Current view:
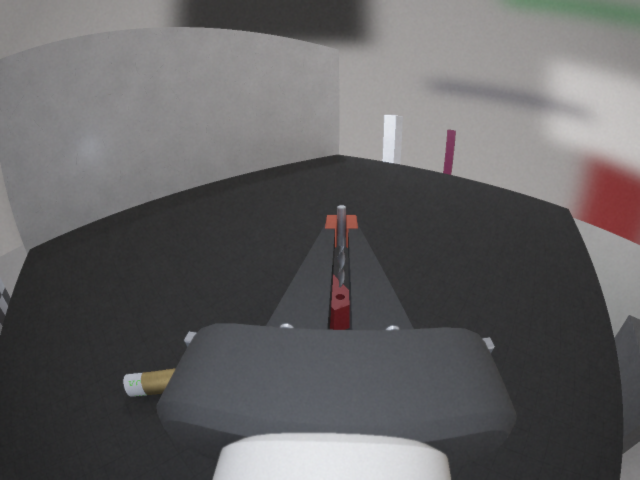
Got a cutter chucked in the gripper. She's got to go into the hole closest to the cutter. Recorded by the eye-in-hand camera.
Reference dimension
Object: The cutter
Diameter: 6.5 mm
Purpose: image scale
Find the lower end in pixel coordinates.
[340, 285]
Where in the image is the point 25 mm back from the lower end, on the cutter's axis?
[341, 259]
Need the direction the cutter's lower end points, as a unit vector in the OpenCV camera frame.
[0.03, 0.90, 0.44]
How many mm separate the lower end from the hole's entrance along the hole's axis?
12.9 mm
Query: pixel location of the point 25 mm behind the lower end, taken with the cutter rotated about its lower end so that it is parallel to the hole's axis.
[341, 260]
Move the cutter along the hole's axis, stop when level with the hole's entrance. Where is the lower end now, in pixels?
[340, 297]
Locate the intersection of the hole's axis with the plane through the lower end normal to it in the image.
[340, 285]
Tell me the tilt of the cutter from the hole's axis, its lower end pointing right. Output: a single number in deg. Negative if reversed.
+1
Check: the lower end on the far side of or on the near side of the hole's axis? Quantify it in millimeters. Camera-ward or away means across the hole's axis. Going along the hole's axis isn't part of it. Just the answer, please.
Near side, 0.7 mm
